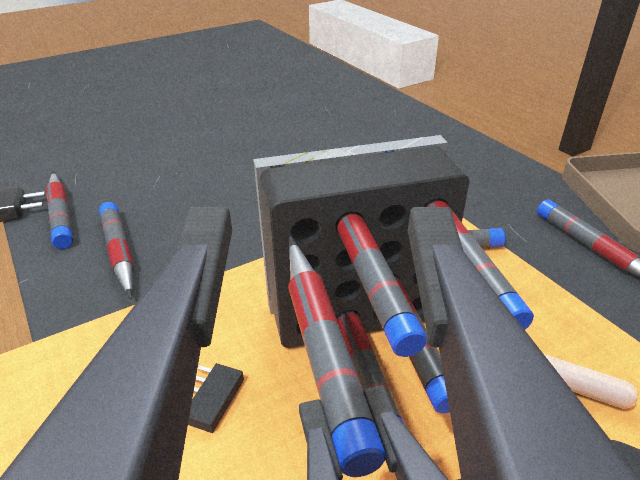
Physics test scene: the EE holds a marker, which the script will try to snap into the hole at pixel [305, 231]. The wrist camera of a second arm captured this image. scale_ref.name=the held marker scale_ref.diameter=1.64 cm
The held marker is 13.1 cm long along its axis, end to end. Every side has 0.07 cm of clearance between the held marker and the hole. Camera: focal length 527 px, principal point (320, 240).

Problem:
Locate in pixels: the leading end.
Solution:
(290, 237)
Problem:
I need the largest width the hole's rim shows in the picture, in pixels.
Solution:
31 px
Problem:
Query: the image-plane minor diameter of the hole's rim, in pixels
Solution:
24 px
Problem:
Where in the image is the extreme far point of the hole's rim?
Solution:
(309, 242)
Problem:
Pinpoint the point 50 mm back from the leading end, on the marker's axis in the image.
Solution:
(311, 302)
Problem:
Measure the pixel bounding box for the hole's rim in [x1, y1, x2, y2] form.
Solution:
[290, 218, 320, 243]
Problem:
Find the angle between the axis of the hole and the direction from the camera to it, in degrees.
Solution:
38.2 deg
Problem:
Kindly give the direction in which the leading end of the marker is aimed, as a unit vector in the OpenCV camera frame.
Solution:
[-0.23, -0.59, 0.78]
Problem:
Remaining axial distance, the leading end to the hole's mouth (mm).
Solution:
18.8 mm
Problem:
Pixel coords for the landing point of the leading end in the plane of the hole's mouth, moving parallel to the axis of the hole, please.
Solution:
(283, 218)
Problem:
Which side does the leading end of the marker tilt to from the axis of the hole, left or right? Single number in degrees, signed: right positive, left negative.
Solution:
0.3
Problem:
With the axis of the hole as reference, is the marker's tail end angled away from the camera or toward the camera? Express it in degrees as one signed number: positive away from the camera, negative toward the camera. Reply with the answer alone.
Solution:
-0.5
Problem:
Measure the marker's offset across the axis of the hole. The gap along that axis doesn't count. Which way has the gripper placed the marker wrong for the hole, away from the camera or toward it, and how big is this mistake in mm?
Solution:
Toward the camera, 13.9 mm.
